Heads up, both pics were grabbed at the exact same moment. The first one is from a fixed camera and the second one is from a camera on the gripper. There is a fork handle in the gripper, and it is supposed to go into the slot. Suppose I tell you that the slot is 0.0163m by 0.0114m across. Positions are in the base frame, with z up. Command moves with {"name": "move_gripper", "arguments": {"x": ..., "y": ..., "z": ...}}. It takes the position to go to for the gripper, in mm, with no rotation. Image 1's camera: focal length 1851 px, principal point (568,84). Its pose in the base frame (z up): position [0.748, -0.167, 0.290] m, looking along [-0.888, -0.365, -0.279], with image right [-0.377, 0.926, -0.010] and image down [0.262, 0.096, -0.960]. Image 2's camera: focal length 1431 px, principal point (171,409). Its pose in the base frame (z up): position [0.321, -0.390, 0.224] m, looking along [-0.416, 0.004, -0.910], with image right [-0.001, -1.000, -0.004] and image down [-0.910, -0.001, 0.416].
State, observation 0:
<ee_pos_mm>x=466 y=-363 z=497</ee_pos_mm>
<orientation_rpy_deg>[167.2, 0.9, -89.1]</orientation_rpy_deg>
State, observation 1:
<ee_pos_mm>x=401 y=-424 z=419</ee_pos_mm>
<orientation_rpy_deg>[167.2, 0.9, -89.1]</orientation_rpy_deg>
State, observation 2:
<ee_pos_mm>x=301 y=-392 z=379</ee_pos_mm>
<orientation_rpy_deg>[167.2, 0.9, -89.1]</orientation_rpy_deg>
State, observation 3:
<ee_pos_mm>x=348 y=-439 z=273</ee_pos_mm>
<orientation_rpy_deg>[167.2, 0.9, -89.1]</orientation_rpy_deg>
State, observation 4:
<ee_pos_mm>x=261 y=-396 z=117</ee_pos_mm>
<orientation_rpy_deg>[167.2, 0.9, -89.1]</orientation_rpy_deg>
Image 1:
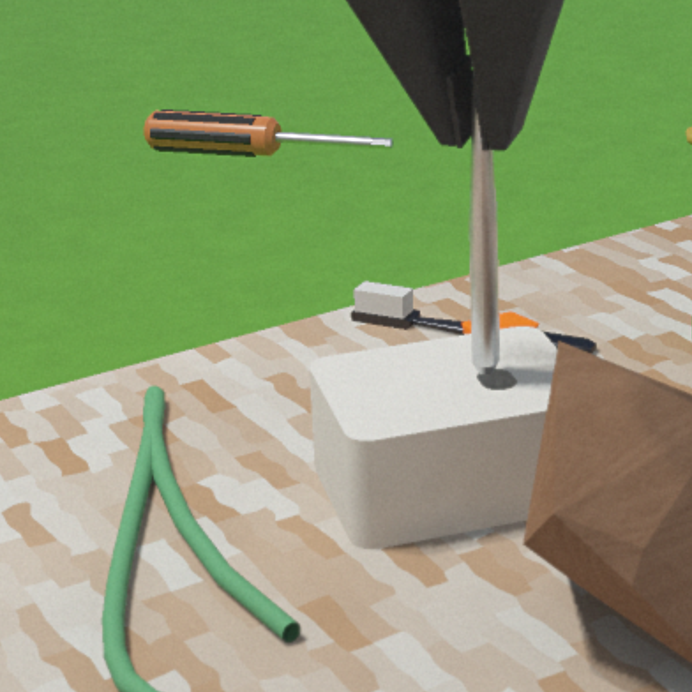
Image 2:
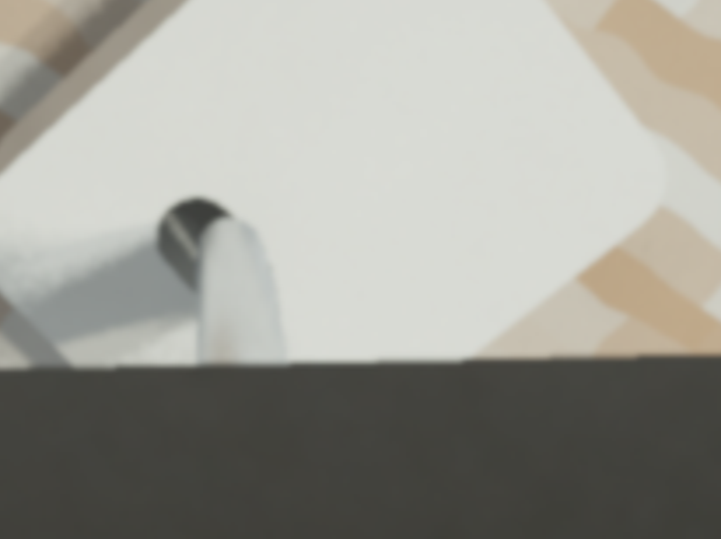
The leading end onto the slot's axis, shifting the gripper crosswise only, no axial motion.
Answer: {"name": "move_gripper", "arguments": {"x": 261, "y": -392, "z": 117}}
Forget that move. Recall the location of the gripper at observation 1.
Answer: x=401 y=-424 z=419
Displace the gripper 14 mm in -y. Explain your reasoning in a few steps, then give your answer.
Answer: Now at x=261 y=-396 z=117
Move by x=0 y=-14 z=0
x: 261 + 0 = 261
y: -396 - 14 = -410
z: 117 + 0 = 117
Answer: {"name": "move_gripper", "arguments": {"x": 261, "y": -410, "z": 117}}
